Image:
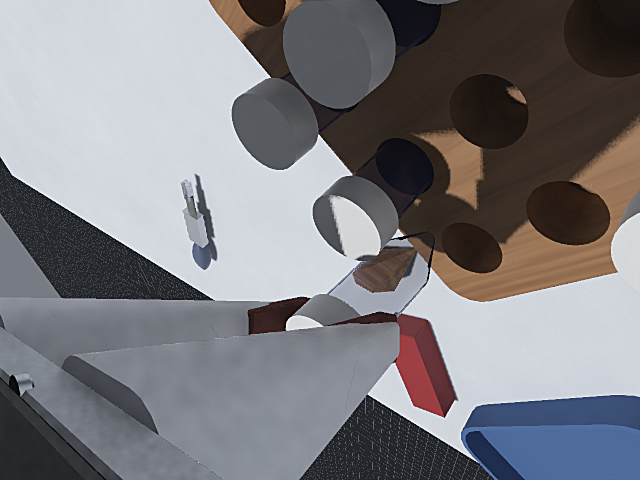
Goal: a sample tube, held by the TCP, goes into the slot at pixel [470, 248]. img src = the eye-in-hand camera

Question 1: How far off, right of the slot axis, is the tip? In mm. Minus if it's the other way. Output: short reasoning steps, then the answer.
Tip at x=428, y=237, slot at x=470, y=248
Gap along the axis ≈ 2.2 mm
Pushed straight in, it lands at x=432, y=233
Its miss has a component of 40.1 px left
Scale that way ≈ 3.52 px/mm
Offset = 40.1 / 3.52 = 11.4 mm
Answer: -11.4
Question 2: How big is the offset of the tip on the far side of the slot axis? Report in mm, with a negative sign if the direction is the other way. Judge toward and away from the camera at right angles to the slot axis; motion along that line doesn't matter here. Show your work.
Tip at x=428, y=237, slot at x=470, y=248
Gap along the axis ≈ 2.2 mm
Pushed straight in, it lands at x=432, y=233
Its miss has a component of 8.8 px away from the camera
Scale that way ≈ 2.35 px/mm
Offset = 8.8 / 2.35 = 3.7 mm
Answer: 3.7
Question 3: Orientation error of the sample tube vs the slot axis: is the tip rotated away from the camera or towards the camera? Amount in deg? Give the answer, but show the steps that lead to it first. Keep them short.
If it were straight, the sample tube would be seen about 49° from end-on
It's seen about 44° from end-on
Its tail end leans 49 - 44 = 5° towards the camera, so its tip points away from the camera
Answer: 5° away
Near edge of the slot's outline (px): x=485, y=230
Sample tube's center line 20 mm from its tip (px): x=392, y=275
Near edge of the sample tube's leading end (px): x=431, y=233
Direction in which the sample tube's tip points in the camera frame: [0.62, -0.51, 0.59]
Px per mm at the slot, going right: 3.6
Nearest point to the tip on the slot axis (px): x=467, y=253
